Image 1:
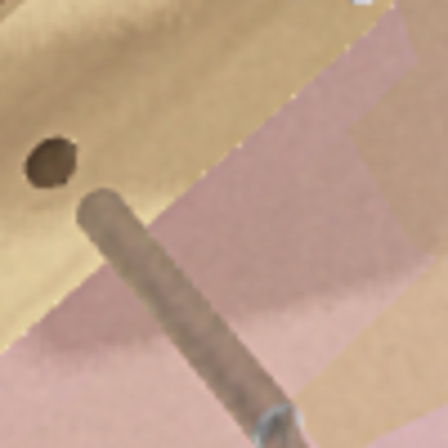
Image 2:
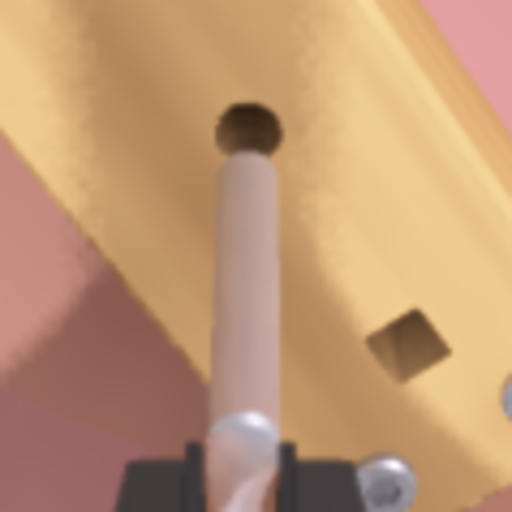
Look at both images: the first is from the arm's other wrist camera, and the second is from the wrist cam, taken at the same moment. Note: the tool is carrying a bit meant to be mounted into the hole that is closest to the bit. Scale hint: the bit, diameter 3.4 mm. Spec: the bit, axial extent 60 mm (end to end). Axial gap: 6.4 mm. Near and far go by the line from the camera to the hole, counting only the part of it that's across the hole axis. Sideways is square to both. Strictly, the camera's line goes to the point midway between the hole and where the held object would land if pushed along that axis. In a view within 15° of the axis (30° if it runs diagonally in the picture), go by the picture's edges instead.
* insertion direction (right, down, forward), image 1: [-0.52, -0.52, 0.67]

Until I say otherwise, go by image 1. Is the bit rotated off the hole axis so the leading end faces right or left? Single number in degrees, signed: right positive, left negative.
3
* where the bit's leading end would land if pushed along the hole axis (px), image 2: [248, 131]
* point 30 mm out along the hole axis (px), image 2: [246, 385]
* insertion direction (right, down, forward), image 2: [0.00, -0.57, 0.82]
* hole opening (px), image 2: [248, 134]
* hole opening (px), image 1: [52, 163]
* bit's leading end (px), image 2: [247, 176]
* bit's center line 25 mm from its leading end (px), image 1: [264, 412]

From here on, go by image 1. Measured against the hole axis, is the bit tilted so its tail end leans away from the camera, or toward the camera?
toward

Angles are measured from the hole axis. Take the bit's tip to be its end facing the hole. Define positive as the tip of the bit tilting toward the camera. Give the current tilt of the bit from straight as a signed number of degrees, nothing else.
-2
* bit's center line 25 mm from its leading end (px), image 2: [244, 423]
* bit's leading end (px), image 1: [97, 208]
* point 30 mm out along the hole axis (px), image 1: [271, 397]
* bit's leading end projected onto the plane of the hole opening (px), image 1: [54, 163]
